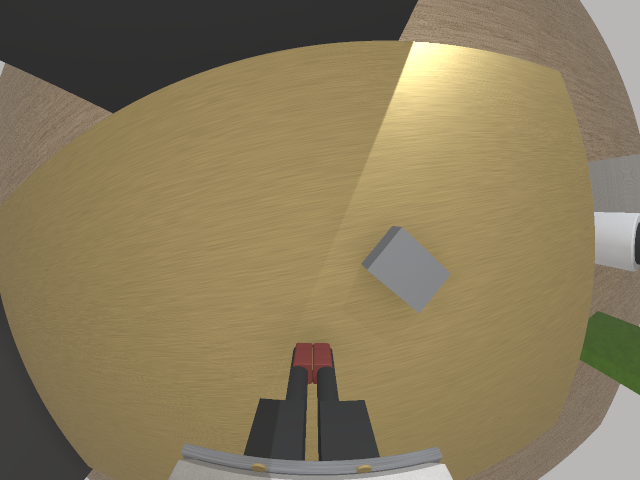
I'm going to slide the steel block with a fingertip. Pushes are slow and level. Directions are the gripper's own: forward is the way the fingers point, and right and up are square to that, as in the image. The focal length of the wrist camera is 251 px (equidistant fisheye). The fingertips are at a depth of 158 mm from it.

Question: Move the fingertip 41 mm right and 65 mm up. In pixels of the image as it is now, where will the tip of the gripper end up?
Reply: (380, 259)

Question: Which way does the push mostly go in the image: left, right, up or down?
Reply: up

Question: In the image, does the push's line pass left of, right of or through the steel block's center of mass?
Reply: Left of it

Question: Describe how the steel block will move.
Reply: It slides, and turns clockwise by about 40° (seen from above).
